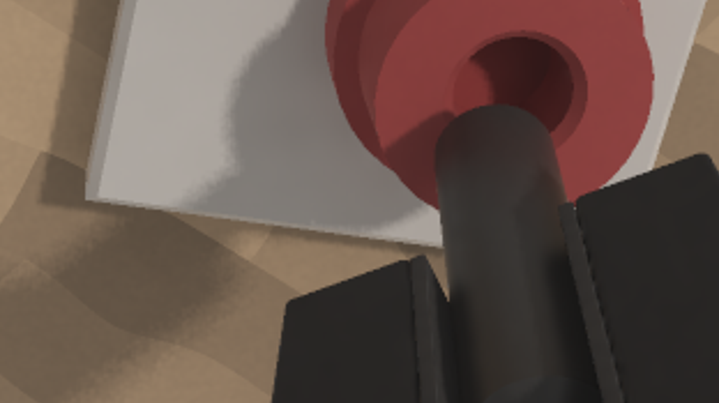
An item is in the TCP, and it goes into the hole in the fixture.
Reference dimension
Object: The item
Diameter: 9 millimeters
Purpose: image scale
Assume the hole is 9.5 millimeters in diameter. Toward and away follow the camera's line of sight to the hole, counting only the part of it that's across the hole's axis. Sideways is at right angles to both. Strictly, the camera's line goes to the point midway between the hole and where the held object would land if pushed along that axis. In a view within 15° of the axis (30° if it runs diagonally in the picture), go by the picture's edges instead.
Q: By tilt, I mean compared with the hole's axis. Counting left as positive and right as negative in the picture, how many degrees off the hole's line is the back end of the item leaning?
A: 9°
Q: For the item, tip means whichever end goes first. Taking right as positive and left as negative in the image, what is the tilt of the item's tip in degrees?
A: 9°
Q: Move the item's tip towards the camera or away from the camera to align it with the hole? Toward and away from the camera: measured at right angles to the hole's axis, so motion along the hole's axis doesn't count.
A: towards
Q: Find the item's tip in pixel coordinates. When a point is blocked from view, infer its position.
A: [492, 149]
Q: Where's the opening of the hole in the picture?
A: [515, 98]
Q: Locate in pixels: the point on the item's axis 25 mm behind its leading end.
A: [531, 365]
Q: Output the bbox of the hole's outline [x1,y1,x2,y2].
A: [455, 41, 576, 154]
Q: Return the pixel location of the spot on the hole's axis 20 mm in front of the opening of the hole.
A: [591, 234]
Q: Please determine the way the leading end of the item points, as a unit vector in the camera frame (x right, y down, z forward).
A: [0.00, -0.39, 0.92]
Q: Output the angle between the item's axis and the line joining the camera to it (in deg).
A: 32°
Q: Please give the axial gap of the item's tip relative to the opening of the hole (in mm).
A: 1.7 mm
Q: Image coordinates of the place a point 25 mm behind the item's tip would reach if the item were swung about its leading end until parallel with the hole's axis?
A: [587, 341]
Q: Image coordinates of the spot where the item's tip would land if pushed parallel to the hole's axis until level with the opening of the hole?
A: [487, 138]
